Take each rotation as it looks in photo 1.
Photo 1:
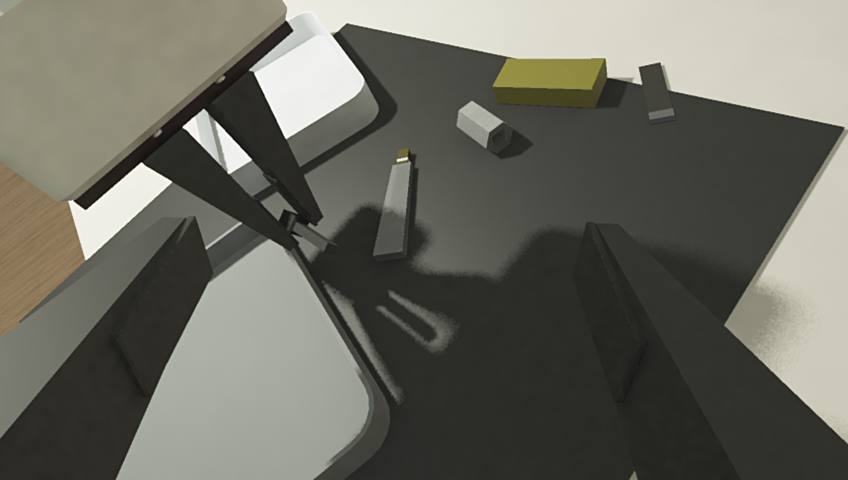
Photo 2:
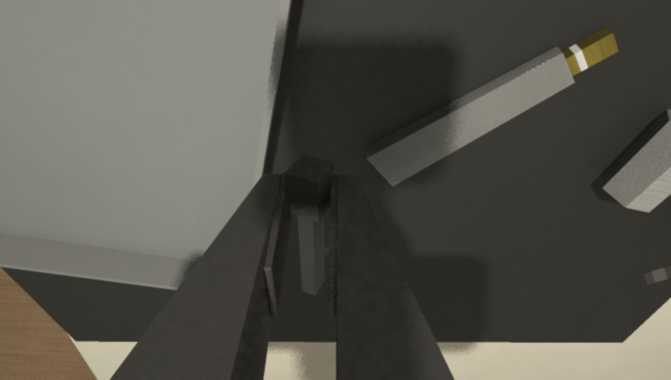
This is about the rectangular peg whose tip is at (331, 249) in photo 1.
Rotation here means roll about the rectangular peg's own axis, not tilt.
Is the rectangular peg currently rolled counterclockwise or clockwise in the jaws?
counterclockwise
